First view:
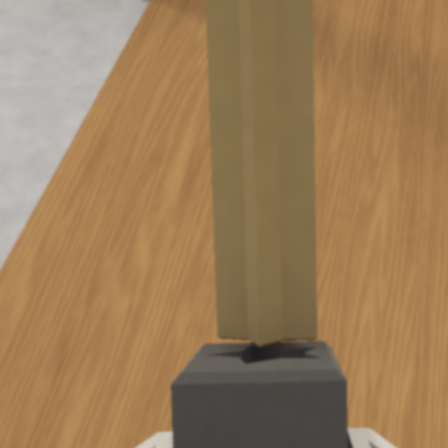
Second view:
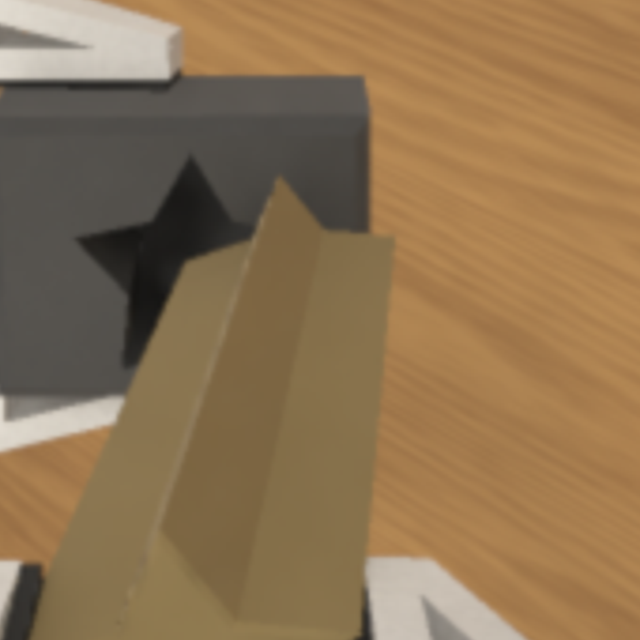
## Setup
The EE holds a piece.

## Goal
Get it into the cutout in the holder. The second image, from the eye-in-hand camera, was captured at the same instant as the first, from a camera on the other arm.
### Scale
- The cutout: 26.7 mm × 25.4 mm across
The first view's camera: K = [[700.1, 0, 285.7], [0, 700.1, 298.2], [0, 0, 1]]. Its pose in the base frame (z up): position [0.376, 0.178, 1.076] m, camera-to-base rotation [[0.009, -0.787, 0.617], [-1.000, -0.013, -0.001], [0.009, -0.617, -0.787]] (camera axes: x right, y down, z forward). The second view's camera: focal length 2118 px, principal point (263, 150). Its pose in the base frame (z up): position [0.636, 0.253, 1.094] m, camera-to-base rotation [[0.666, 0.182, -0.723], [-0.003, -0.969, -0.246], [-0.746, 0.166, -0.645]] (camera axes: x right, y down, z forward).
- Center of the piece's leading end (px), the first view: (269, 336)
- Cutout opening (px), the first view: (268, 353)
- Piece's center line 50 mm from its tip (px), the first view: (264, 118)
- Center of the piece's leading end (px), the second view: (295, 280)
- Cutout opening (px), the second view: (192, 275)
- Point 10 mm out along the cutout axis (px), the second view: (188, 300)
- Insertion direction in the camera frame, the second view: [0.01, -0.21, 0.98]
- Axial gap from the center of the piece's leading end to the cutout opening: 2.3 mm
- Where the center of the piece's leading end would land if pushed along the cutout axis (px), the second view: (295, 275)
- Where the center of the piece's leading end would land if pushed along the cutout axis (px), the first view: (270, 345)
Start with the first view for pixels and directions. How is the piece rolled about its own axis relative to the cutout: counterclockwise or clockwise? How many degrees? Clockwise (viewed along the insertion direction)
Counterclockwise, 8°
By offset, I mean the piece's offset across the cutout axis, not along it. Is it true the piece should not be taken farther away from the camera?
Yes
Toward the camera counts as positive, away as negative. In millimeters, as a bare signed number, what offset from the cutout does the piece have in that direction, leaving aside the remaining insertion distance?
-11.5
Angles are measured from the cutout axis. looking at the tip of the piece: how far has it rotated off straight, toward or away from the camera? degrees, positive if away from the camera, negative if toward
+4°
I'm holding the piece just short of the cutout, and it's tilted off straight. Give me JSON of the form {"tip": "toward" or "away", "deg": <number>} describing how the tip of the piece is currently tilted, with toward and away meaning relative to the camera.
{"tip": "away", "deg": 4}
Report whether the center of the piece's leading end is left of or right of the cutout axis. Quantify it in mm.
Right, 0.3 mm
